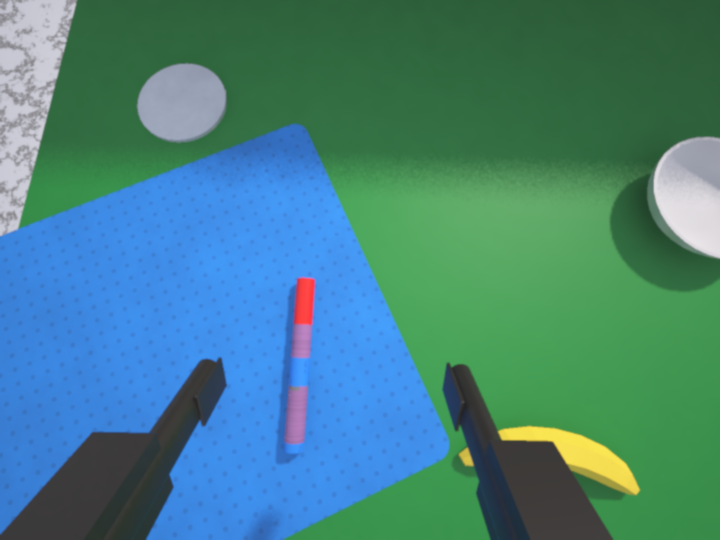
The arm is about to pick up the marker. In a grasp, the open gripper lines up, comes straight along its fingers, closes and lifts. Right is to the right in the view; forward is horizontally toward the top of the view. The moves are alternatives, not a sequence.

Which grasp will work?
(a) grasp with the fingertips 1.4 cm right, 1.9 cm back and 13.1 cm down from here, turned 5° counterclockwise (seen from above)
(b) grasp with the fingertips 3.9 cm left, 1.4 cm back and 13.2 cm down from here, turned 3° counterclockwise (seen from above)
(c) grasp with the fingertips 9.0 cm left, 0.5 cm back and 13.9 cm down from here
(b)
